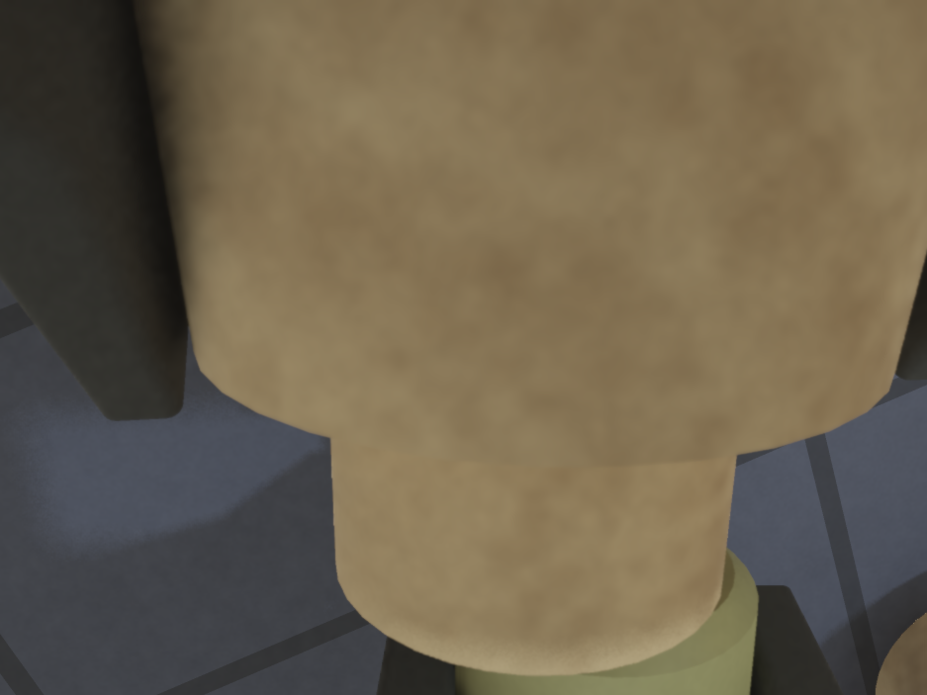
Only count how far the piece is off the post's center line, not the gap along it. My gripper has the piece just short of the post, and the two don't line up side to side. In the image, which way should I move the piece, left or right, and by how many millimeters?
Right, 6.3 mm
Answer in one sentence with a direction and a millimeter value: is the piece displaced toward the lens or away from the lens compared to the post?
It is displaced 1.1 mm toward the lens.
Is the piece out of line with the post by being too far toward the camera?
Yes
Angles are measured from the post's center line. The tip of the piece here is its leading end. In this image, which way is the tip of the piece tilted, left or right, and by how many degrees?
Left, 2 degrees
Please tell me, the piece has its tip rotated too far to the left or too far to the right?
Too far to the left.
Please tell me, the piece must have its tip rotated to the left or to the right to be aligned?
To the right.
